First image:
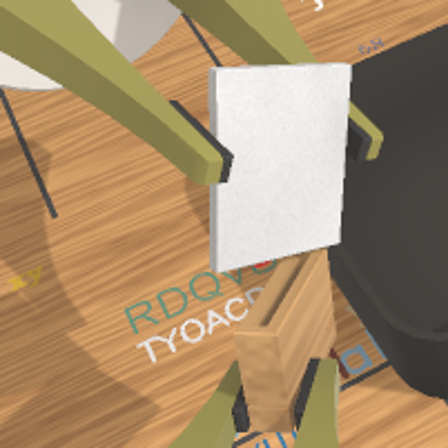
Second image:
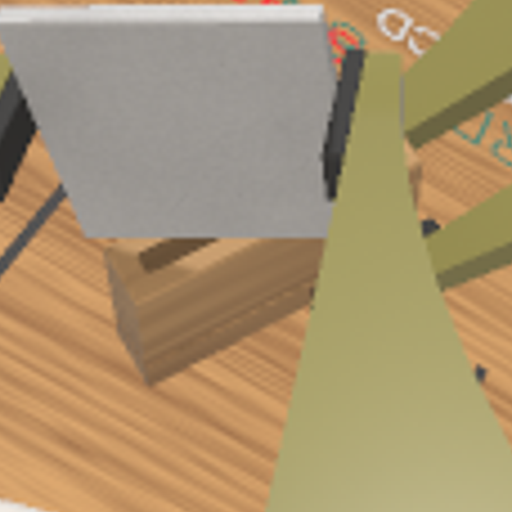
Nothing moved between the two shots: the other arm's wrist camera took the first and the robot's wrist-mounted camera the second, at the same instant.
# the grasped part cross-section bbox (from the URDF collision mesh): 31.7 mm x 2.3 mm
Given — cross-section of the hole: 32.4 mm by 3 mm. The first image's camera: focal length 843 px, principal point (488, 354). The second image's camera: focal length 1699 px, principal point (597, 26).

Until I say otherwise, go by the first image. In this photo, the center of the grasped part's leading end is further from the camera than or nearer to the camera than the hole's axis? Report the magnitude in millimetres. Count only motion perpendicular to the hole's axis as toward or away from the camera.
Further, 7.2 mm

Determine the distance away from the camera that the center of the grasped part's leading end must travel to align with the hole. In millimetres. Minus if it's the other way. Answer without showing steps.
-7.2

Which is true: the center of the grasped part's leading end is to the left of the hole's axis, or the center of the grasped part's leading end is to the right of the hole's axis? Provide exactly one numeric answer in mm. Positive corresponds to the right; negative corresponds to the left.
-0.2

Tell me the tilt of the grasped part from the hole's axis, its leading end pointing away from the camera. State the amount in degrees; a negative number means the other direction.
-2

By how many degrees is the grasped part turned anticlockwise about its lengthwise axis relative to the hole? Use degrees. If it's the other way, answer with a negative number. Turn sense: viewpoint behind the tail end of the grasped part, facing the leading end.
-35

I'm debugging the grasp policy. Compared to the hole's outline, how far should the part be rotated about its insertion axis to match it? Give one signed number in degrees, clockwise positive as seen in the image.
-35°

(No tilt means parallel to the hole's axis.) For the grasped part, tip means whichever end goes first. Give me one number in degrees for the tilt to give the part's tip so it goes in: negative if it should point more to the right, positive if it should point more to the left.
-9°

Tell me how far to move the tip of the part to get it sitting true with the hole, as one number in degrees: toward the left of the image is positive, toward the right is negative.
-9°
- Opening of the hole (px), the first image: (283, 286)
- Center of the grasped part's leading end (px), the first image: (278, 256)
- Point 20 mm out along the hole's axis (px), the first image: (270, 194)
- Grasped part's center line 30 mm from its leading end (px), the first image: (283, 112)
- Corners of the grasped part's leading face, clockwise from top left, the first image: (210, 269), (332, 240), (339, 243), (217, 273)
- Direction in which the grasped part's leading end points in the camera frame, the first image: [-0.15, 0.87, 0.46]
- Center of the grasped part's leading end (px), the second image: (226, 230)
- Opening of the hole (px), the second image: (268, 203)
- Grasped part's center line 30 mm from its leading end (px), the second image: (176, 68)
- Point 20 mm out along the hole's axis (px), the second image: (267, 112)
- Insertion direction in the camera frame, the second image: [-0.15, 0.58, 0.80]
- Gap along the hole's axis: 3.5 mm
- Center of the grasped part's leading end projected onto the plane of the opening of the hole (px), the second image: (227, 245)
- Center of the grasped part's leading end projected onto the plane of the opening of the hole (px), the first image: (280, 271)

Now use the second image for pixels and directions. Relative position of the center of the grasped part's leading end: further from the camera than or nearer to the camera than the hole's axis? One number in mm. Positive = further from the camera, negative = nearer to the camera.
-5.4
